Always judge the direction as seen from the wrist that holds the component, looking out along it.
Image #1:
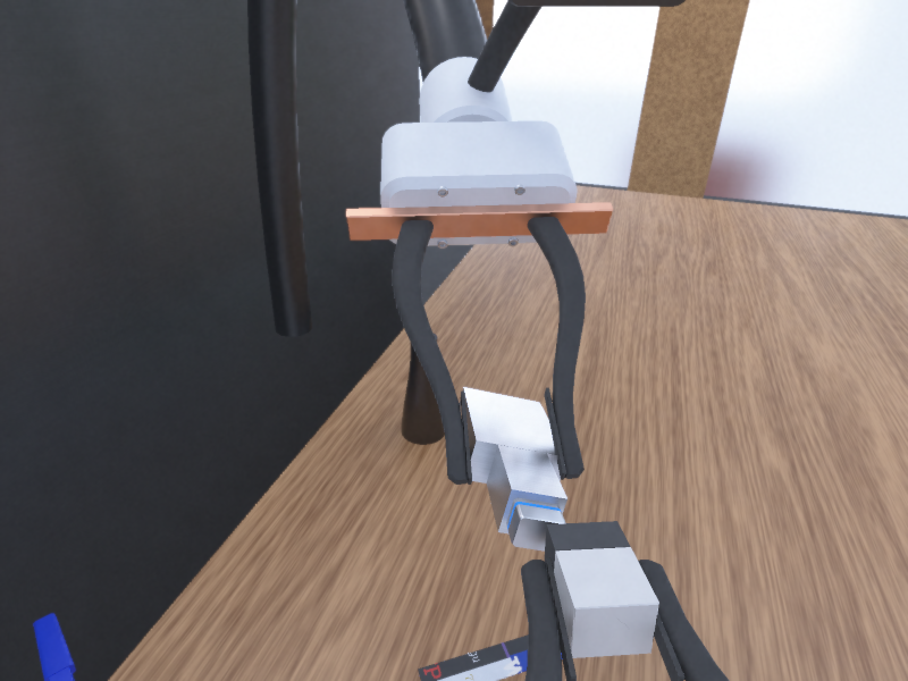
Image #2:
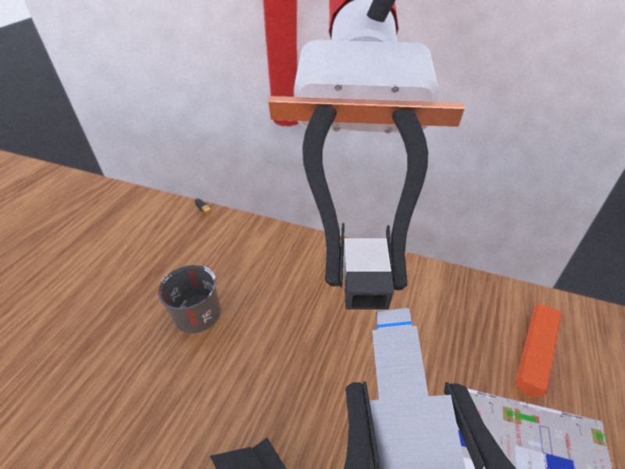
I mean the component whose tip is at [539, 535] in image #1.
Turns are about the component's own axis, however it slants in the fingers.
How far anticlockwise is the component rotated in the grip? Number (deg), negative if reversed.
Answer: 15
